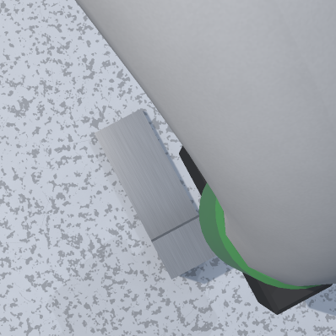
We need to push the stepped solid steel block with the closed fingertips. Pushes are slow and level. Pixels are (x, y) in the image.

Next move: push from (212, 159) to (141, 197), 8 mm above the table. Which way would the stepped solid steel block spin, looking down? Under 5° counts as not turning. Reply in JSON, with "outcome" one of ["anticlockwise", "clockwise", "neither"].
{"outcome": "anticlockwise"}
